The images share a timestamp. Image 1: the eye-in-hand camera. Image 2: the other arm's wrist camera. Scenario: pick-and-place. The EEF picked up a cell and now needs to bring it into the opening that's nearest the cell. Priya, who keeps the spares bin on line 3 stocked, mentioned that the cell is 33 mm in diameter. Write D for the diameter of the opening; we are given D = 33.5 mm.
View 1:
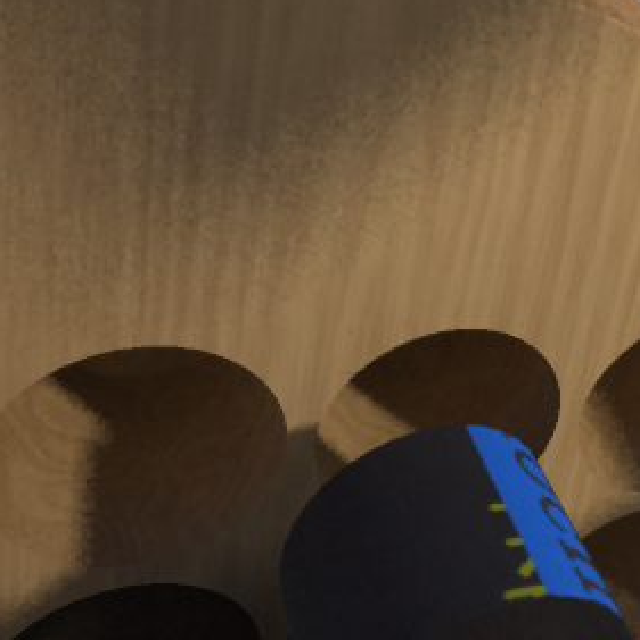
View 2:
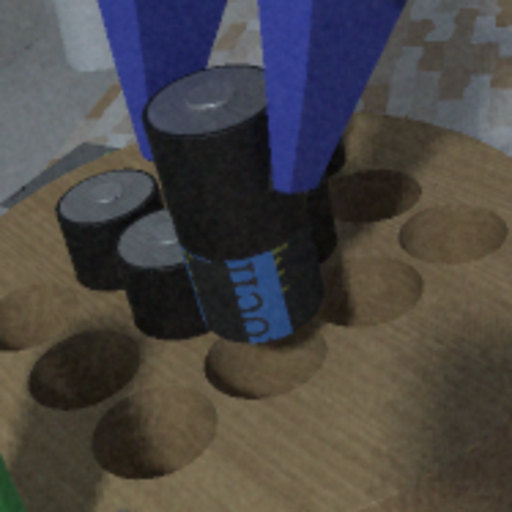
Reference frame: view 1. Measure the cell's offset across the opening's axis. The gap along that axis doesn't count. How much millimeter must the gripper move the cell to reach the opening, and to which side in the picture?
6.4 mm to the right
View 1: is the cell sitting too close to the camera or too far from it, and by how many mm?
too far from the camera, 1.5 mm
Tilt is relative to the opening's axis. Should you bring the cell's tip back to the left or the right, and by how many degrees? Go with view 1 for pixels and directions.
The right, 4°
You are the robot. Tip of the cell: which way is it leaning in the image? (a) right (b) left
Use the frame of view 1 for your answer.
b
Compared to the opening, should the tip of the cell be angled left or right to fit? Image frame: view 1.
Right.
